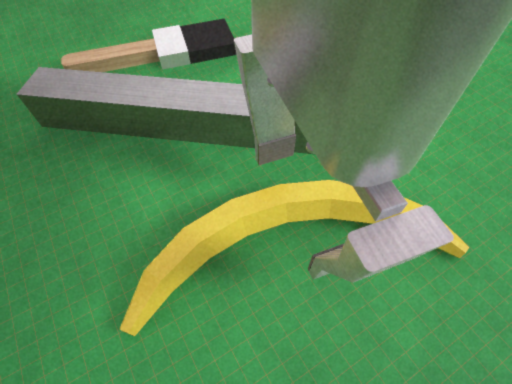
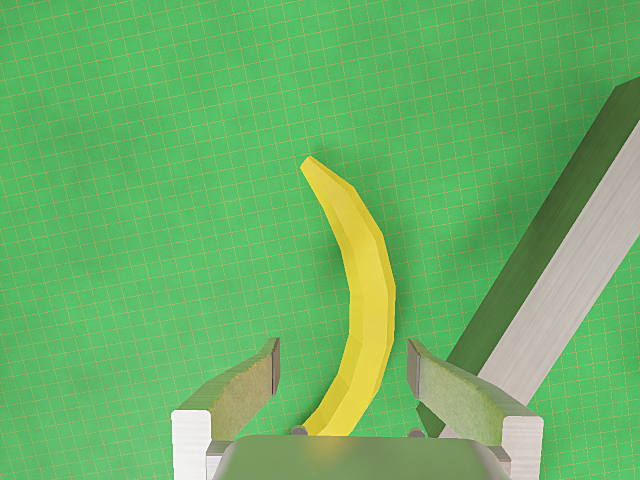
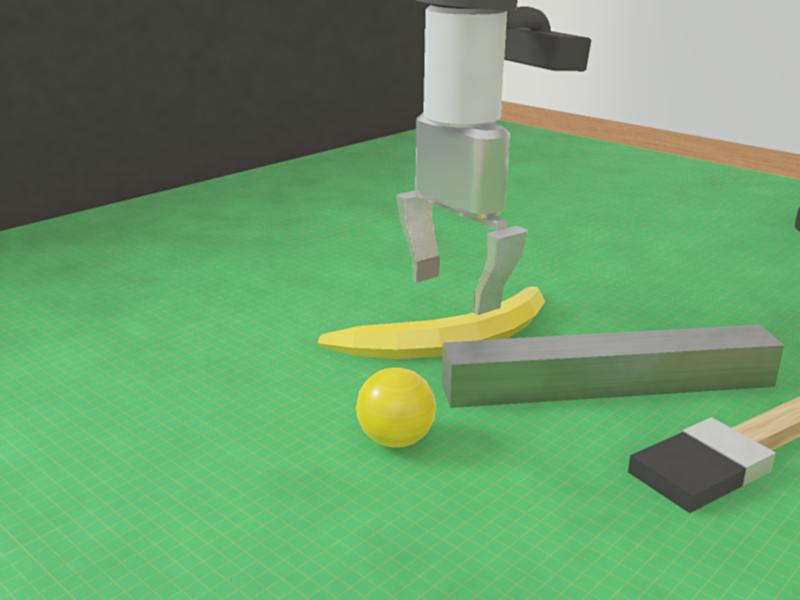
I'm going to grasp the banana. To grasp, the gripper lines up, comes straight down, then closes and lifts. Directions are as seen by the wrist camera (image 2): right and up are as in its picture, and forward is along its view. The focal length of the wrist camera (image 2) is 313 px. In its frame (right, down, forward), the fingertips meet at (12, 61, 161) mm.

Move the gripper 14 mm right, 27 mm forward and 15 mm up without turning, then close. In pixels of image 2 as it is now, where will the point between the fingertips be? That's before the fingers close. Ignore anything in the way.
(364, 316)

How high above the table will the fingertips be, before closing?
8 mm

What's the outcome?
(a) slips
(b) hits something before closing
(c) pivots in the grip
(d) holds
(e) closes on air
d

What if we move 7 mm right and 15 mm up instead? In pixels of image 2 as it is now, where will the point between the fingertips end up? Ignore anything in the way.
(357, 328)
